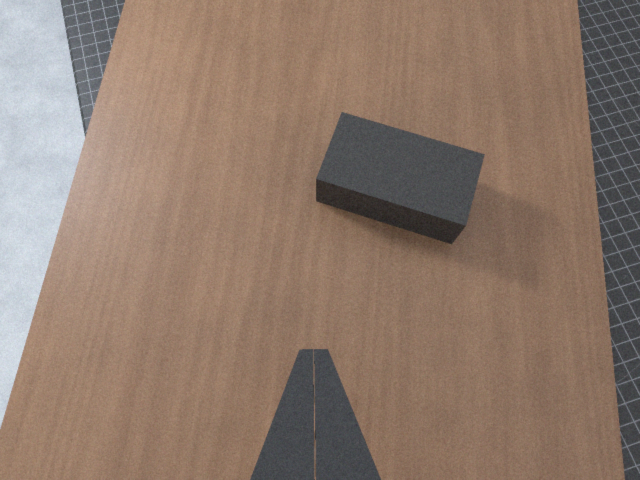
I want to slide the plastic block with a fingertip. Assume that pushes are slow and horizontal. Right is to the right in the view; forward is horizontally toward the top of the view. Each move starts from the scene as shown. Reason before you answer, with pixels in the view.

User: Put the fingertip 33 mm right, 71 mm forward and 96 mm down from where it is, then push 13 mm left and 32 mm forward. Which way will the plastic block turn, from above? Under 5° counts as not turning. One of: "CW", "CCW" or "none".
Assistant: Center of mass: (397, 178)
Path: (380, 240) to (352, 182)
Looking along the push, its line passes 24 mm left of the center of mass.
Pushing on the left turns it clockwise.
Answer: CW

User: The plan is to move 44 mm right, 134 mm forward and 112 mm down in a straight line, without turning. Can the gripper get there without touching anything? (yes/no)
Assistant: Path of the gripper's tip: (313, 367) to (392, 145)
Height above the table: 115 mm to 2 mm
After 137 mm, a finger hits the plastic block at (376, 183).
Answer: no

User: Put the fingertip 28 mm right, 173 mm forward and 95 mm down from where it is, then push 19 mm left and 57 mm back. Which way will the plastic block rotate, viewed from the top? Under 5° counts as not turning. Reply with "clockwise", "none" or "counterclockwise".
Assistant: Center of mass: (397, 178)
Path: (365, 69) to (332, 158)
Looking along the push, its line passes 36 mm right of the center of mass.
Pushing on the right turns it counterclockwise.
Answer: counterclockwise
